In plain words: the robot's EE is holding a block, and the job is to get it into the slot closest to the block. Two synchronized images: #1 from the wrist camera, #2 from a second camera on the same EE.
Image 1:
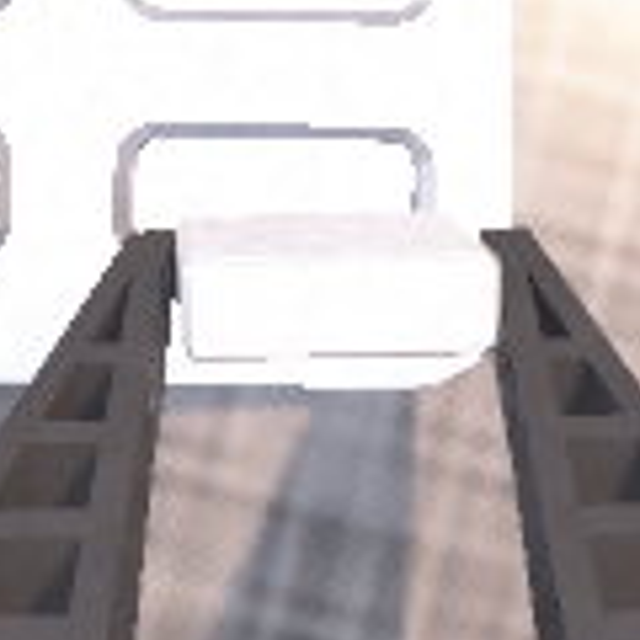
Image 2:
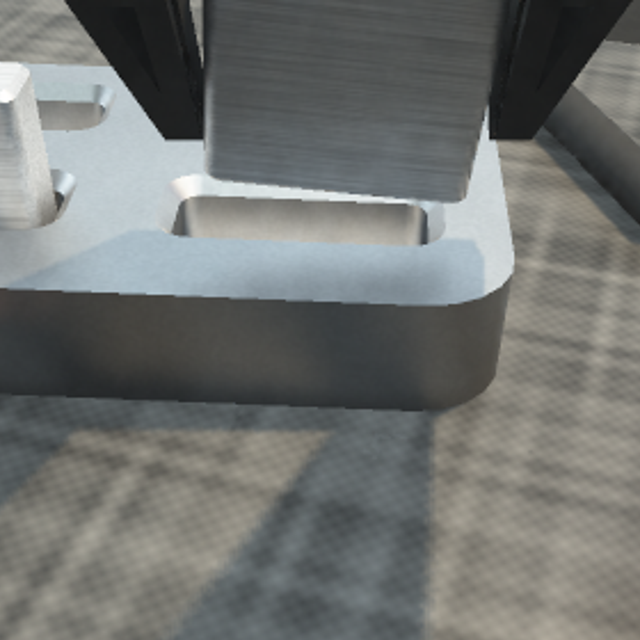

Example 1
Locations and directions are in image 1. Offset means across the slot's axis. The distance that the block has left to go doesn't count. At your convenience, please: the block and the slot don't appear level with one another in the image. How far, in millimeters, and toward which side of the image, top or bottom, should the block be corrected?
Toward the top, 6.6 mm
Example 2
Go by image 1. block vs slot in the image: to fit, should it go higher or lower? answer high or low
high
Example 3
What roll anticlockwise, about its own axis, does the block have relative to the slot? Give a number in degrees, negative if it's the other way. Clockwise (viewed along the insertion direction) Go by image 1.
2
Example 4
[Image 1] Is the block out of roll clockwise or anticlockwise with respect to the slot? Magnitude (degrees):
Anticlockwise, 2 degrees
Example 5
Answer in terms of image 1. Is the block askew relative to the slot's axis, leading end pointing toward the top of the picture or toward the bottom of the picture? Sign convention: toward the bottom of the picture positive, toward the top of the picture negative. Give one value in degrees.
-7
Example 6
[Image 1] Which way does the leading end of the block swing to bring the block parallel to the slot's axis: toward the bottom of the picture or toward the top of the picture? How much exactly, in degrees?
Down, 7 degrees
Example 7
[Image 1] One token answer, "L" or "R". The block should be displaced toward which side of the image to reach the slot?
L
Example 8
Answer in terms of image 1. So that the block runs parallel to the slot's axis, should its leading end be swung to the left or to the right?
Right
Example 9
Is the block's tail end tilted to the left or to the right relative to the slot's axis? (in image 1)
Right
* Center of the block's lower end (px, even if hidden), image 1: (315, 257)
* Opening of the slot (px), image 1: (274, 195)
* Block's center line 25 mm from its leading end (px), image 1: (341, 305)
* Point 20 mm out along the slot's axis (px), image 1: (274, 200)
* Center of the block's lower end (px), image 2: (336, 171)
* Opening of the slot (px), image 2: (301, 208)
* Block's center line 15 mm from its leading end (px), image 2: (349, 49)
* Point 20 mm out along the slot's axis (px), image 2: (300, 49)
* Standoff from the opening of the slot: 8.6 mm
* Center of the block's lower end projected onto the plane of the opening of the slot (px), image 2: (335, 235)
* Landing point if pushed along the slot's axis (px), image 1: (313, 253)
